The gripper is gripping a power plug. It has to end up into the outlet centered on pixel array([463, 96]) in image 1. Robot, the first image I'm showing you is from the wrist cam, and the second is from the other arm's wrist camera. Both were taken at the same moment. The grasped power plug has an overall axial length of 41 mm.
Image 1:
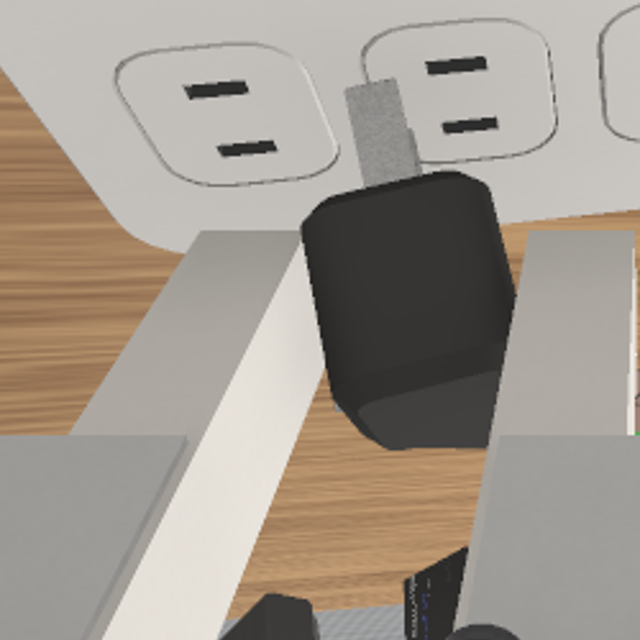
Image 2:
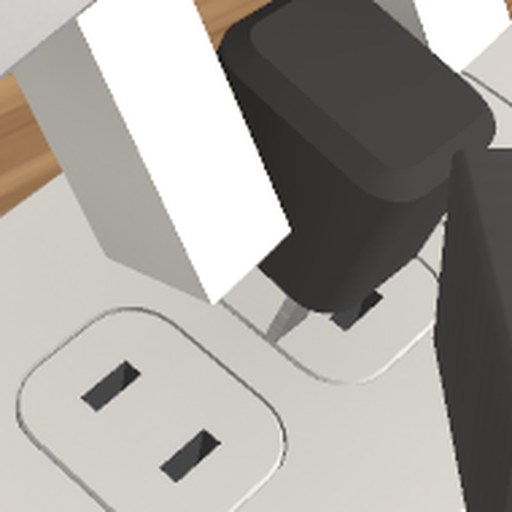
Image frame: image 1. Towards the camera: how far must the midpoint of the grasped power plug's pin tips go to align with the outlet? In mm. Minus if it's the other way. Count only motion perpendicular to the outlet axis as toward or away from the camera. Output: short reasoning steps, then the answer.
Image 1: tip at (380, 110), outlet at (463, 96)
Image 2: tip at (246, 292), outlet at (317, 276)
Let g be the gap along the axis, d the offset away from image 1's camera, and s the offset to the right in image 1
s ≈ -10.7 mm
In image 1 it looks 1.3 mm out along the axis: 0.79 g + 0.62 d + 0.03 s = 1.3
In image 2 it looks -4.0 mm out along the axis: 0.6 g - 0.48 d + 0.64 s = -4.0
Solving: g = 3.4 mm, d = -1.7 mm
Answer: -1.7
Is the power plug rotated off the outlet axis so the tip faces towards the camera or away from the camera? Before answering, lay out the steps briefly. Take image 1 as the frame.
If it were straight, the power plug would be seen about 52° from end-on
It's seen about 59° from end-on
Its rear end leans 59 - 52 = 7° away from the camera, so its tip points towards the camera
Answer: towards
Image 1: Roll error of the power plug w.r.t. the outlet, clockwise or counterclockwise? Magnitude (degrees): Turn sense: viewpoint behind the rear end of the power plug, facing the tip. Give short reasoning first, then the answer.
Across its tip, its midline runs from (355, 116) to (404, 105)
Matched to the outlet, that would run from (355, 116) to (404, 105)
So it's rolled about 0°
Answer: 0 deg
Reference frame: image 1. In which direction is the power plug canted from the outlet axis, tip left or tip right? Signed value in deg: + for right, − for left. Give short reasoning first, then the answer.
Tip at (380, 110)
30 mm back along its center line: (427, 326)
If it were straight, that would be at (385, 319)
The difference has a component of 41.3 px right
At about 8.76 px/mm, that's 41.3 / 8.76 = 4.7 mm
Its rear end leans asin(4.7 / 30) = 9° that way, so its tip points left
Answer: -9
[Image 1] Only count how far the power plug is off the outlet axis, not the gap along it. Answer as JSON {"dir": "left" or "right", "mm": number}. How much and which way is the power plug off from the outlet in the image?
{"dir": "left", "mm": 10.7}
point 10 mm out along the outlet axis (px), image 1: (467, 159)
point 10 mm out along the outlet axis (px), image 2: (330, 227)
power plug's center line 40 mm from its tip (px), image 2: (365, 76)
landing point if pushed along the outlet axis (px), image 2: (243, 308)
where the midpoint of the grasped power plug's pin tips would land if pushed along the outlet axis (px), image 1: (379, 89)
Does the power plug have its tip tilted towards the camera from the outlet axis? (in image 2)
yes
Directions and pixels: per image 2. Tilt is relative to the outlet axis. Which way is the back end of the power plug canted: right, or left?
It's canted right.
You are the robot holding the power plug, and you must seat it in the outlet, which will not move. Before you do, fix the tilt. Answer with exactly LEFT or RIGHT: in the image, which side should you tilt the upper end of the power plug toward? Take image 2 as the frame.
LEFT
